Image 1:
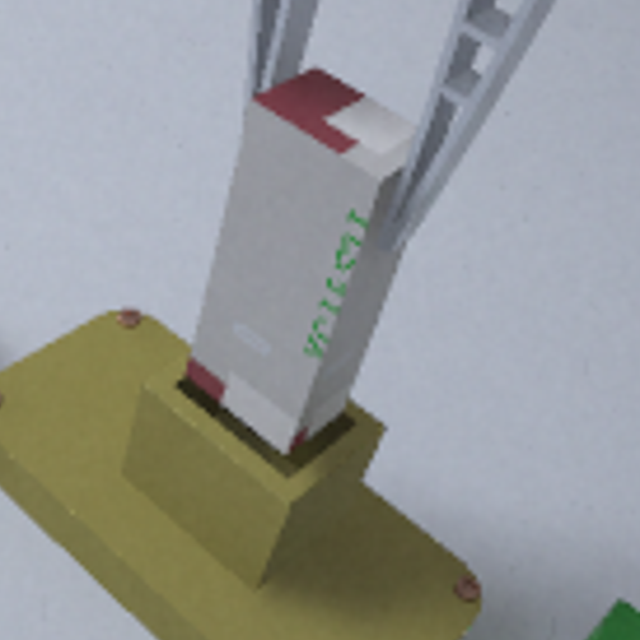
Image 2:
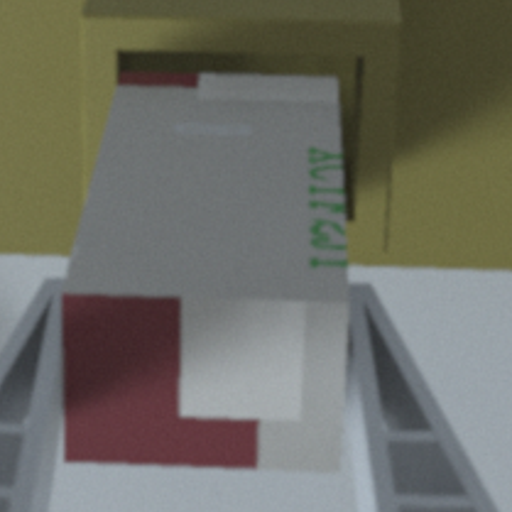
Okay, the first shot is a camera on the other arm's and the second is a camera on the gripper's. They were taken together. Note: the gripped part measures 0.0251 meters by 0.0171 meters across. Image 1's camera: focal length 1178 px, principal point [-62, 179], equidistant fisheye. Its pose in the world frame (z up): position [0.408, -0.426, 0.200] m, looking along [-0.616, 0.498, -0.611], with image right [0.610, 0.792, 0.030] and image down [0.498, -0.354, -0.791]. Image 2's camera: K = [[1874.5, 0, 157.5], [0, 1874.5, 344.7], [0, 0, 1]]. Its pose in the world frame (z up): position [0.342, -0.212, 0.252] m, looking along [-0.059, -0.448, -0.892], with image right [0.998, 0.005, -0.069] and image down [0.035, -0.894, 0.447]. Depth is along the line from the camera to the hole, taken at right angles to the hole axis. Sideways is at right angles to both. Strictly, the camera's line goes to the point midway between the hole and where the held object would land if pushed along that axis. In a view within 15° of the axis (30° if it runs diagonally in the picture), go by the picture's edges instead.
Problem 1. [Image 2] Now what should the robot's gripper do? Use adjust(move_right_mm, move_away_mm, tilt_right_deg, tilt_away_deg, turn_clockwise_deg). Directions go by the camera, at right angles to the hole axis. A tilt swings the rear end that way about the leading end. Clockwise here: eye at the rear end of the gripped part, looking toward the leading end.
adjust(1.2, -0.1, 0, 0, 0)
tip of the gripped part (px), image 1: [264, 392]
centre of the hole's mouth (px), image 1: [266, 404]
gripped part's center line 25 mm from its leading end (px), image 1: [295, 293]
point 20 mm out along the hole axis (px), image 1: [291, 328]
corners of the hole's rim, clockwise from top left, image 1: [172, 385], [245, 336], [358, 423], [288, 480]
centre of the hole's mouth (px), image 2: [237, 137]
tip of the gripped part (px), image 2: [226, 143]
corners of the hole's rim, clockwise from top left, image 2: [115, 49], [364, 55], [354, 222], [116, 214]
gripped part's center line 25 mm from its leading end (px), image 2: [218, 226]
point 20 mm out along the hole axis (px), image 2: [231, 200]
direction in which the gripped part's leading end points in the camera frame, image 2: [0.07, -0.45, 0.89]
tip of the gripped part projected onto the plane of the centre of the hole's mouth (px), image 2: [227, 136]
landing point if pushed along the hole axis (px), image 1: [261, 400]

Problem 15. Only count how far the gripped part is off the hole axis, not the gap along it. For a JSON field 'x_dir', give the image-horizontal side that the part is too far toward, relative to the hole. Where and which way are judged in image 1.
left

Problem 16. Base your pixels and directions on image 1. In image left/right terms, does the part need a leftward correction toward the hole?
No
